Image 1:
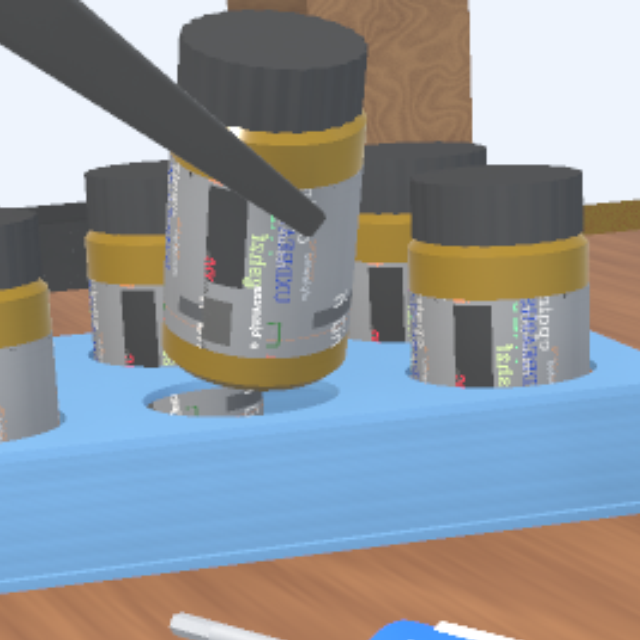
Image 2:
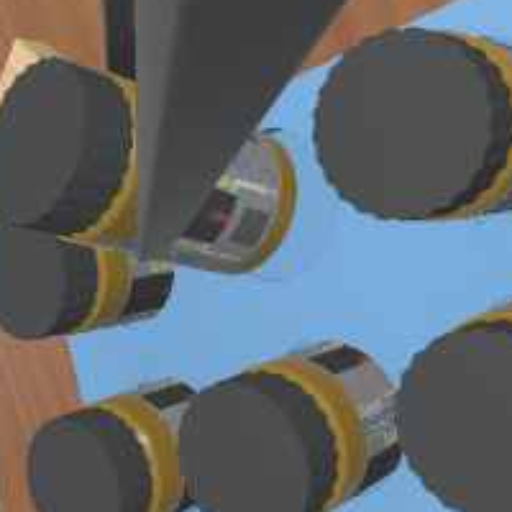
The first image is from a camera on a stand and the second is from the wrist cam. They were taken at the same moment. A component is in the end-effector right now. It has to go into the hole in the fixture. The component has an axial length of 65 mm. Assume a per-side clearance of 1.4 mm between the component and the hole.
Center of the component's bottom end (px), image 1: [253, 354]
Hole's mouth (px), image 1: [241, 395]
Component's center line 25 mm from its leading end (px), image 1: [261, 238]
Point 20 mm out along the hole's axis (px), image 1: [235, 297]
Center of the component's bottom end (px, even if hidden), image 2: [243, 204]
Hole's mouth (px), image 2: [272, 205]
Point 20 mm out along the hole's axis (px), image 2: [226, 209]
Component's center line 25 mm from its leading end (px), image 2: [173, 183]
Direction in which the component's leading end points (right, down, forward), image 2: [0.71, 0.17, 0.68]
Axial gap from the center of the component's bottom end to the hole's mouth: 8.4 mm
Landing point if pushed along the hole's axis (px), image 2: [262, 202]
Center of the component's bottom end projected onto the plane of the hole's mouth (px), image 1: [256, 395]
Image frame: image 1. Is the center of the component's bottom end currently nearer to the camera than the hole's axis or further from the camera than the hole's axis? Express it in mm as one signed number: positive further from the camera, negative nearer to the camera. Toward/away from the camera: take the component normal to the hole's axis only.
-0.9
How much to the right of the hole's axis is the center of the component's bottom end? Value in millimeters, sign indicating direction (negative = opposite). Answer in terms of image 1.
+3.0
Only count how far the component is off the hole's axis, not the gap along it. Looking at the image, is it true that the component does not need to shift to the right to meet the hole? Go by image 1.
Yes
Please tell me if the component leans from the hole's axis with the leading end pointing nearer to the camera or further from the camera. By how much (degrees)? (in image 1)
Further, 14°
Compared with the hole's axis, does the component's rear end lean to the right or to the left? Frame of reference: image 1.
Right
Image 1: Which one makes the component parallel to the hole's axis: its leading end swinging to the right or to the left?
Right
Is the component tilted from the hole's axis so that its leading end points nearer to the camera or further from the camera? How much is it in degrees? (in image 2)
Nearer, 6°
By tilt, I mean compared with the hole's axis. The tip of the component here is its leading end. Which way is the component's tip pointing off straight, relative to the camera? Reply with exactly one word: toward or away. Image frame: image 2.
toward
